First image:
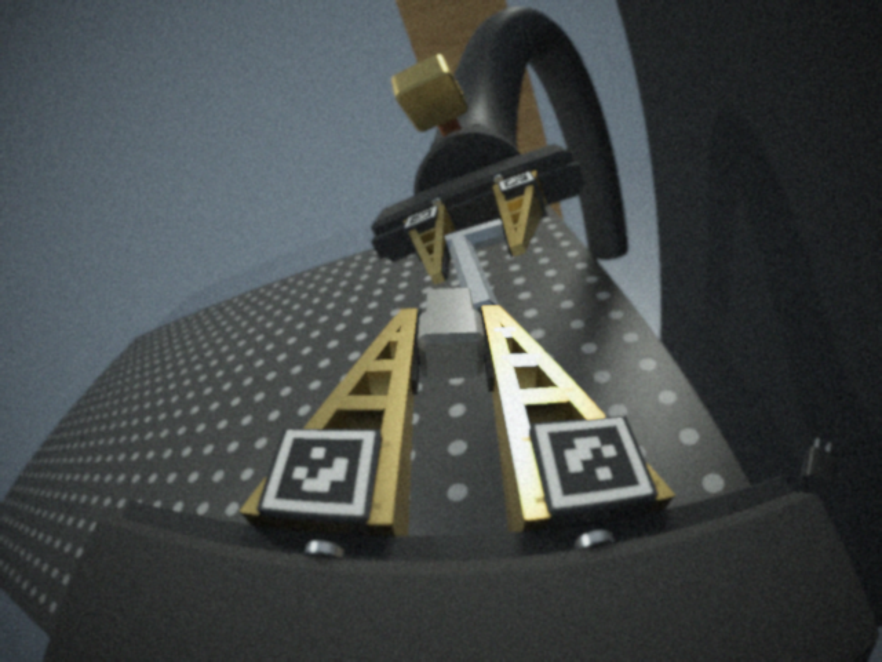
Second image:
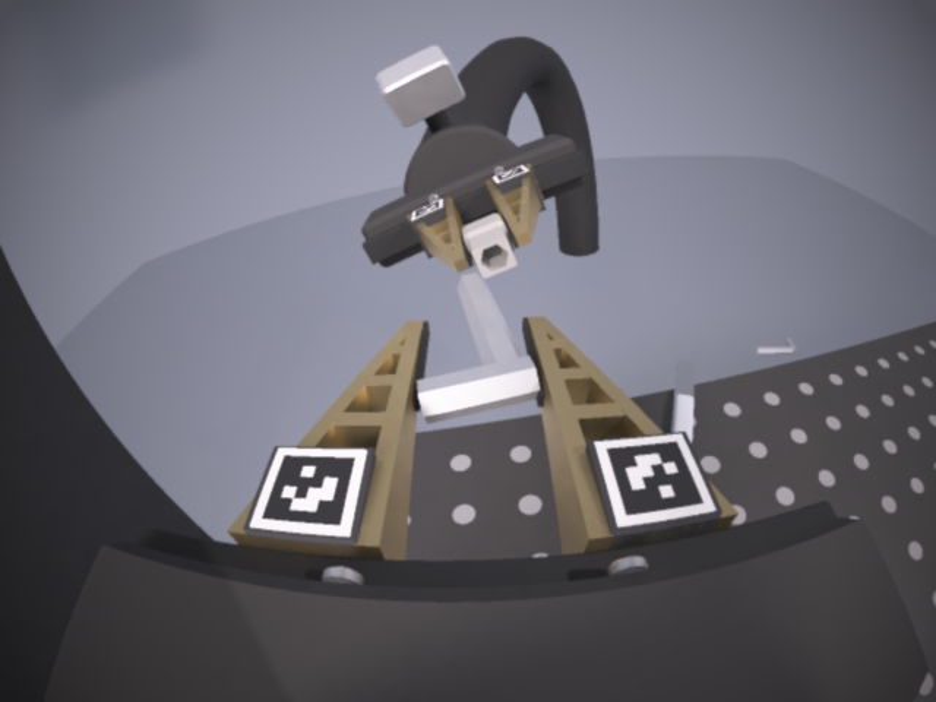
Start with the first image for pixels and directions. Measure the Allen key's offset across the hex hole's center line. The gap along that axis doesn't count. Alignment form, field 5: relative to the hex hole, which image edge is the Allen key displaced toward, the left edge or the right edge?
Right edge

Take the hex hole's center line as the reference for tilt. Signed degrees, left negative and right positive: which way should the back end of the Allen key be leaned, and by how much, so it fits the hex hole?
+5°

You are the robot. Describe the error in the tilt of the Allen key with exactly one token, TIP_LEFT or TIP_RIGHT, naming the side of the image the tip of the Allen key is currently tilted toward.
TIP_RIGHT

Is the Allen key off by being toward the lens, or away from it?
Away from the lens, 5.4 mm.

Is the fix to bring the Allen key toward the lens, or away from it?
Toward the lens, 5.4 mm.
